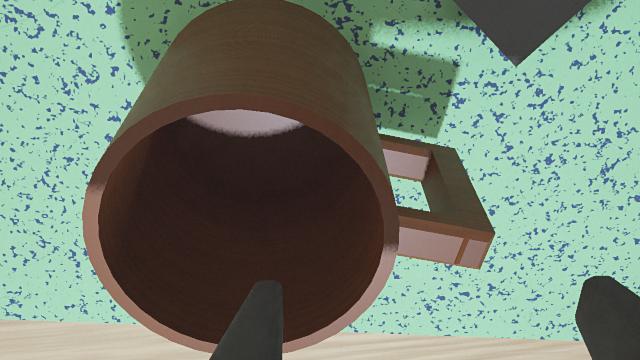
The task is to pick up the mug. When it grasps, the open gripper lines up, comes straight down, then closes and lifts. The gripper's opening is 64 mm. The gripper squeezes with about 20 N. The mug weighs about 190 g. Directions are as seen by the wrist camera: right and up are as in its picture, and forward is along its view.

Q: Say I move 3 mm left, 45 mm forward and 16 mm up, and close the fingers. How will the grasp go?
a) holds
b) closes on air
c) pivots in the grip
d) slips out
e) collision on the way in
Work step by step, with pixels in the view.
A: Open fingertips: (281, 218) and (504, 215)
Their height above the table: 52 mm
Way in: clear.
The fingers overlap it by 32 mm from their tips.
Width at the pads: 40 mm
Once gripped, the pads press on it about 5° from head-on.
Weight: about 190 g
Center of mass: (276, 153), 40 mm horizontally from the middle of where it's gripped
The pads can hold that.
Answer: a
